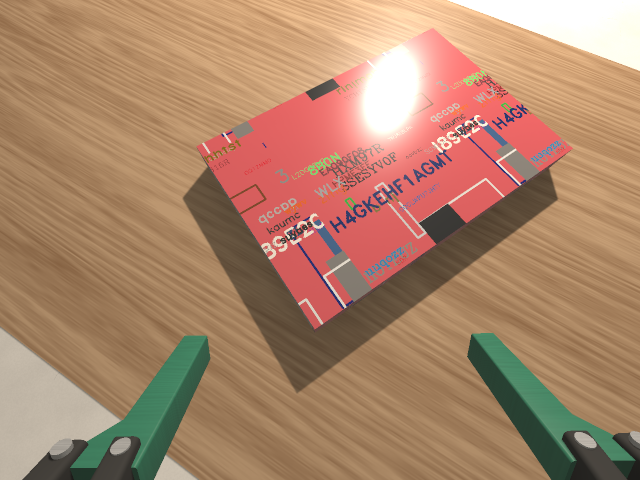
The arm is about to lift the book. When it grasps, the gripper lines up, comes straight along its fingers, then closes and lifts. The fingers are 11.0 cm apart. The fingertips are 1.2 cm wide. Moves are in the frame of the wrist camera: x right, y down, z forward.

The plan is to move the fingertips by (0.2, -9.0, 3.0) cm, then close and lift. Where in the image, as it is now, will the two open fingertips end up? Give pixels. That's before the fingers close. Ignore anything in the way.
(234, 153) and (445, 153)

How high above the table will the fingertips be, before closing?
5.0 cm

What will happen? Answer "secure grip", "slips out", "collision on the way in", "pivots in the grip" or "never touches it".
never touches it

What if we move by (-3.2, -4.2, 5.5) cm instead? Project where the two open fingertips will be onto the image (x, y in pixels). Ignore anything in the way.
(189, 245) and (372, 245)
